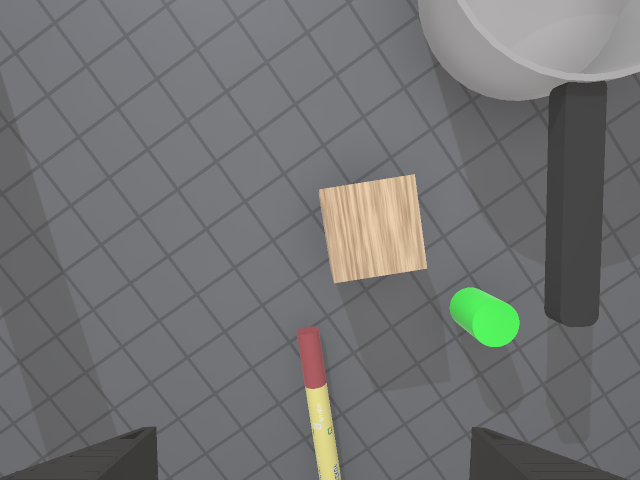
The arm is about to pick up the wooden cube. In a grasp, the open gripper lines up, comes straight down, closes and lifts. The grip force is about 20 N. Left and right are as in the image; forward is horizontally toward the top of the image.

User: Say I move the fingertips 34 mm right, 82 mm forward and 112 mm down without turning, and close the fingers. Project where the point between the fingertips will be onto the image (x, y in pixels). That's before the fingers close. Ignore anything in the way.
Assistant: [372, 196]

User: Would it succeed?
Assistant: Yes.

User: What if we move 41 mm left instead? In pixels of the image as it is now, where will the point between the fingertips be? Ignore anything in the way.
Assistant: [180, 454]

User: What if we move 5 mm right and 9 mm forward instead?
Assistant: [332, 425]

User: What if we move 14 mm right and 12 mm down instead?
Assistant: [355, 429]
